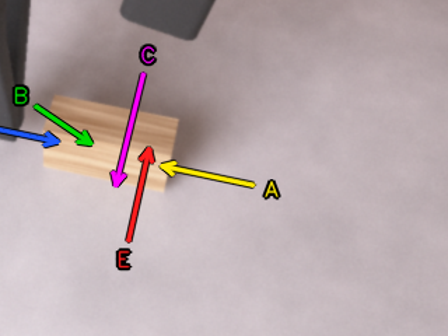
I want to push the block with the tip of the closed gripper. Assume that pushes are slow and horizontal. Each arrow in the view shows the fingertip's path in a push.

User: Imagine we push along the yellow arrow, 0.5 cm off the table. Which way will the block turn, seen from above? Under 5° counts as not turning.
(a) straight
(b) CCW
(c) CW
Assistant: a
